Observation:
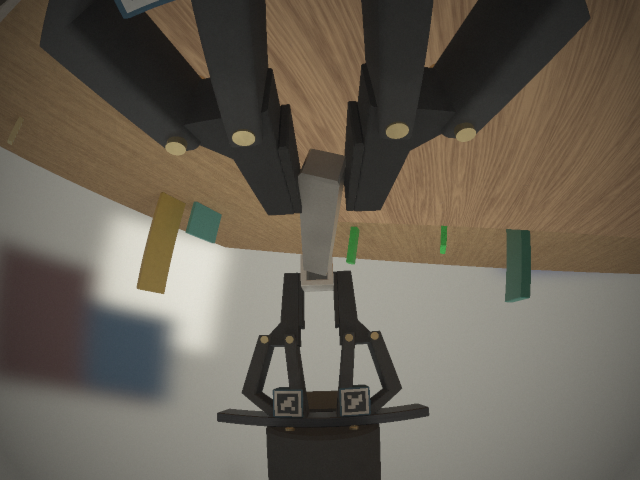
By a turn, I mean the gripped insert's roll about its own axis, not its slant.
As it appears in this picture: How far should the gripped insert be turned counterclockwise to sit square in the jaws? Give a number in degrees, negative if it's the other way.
17

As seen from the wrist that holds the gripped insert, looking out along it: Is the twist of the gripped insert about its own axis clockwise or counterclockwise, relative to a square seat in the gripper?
Clockwise

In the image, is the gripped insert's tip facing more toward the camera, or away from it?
Away
